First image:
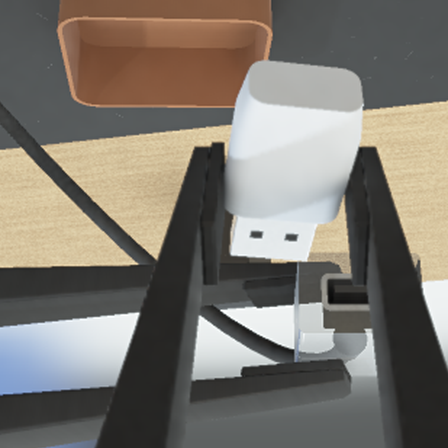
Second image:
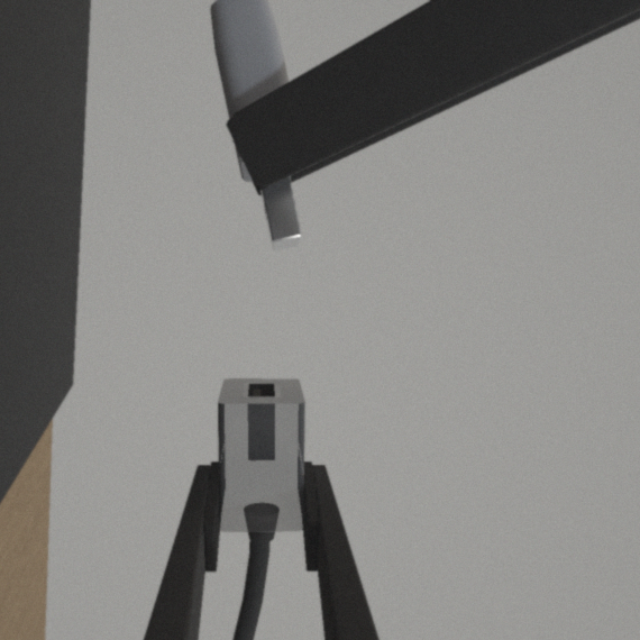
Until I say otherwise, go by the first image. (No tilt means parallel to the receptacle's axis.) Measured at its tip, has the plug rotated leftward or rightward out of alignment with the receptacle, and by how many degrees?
Leftward, 5°

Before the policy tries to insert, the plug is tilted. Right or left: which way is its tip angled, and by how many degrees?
Left, 5 degrees

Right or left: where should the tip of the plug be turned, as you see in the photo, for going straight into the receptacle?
right

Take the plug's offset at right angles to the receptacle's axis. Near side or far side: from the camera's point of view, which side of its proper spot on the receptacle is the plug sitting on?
Near side

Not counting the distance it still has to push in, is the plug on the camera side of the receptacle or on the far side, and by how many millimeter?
On the camera side, 6.6 mm.

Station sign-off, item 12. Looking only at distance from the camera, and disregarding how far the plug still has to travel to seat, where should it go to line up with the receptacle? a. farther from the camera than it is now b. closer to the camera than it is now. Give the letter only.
a

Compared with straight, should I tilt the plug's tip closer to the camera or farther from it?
Farther from the camera.

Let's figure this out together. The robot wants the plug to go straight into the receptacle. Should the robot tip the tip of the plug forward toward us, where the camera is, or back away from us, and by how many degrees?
Back away from us, 13 degrees.

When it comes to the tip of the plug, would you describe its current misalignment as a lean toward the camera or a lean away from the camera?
Toward

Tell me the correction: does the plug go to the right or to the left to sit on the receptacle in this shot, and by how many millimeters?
To the right, 16.5 millimeters

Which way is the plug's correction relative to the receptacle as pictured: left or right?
Right
